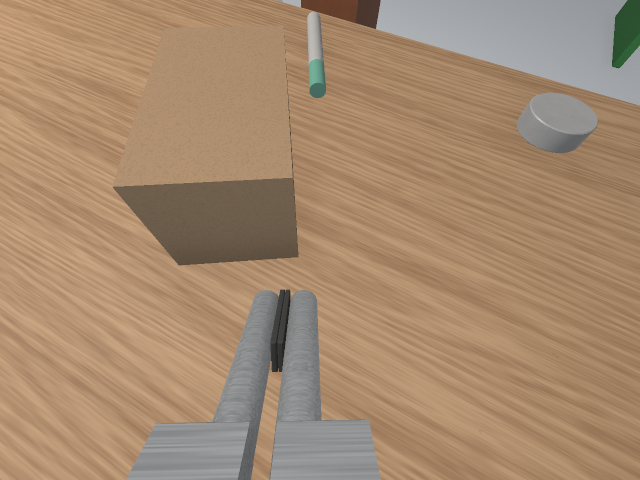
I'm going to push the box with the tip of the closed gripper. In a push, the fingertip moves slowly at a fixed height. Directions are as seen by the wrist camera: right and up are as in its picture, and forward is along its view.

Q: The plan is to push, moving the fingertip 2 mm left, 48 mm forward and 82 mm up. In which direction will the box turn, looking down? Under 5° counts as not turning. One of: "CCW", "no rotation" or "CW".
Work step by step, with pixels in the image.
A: The push goes from (285, 301) to (292, 149).
In the image, it goes mostly up.
The center of mass is at (232, 143). Projected to the push's height, it's at (226, 122).
The push's line passes right of the center of mass.
Pushing up, right of the center of mass, turns it counterclockwise.
Answer: CCW
